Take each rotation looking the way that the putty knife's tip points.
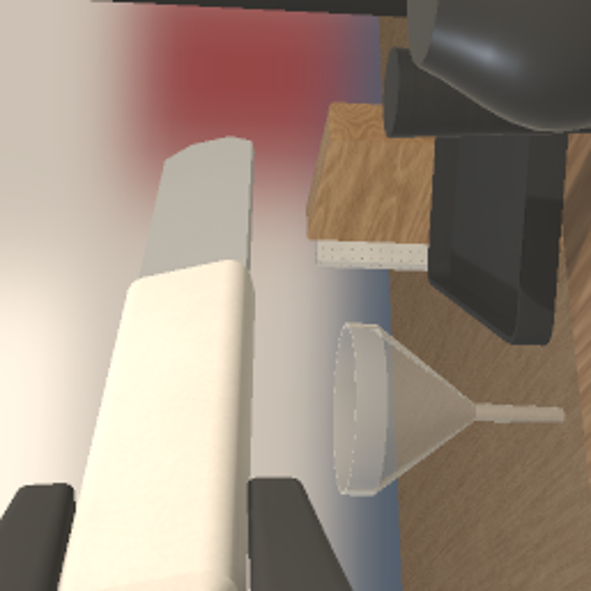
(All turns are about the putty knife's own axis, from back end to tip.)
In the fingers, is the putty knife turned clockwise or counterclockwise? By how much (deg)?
13° counterclockwise
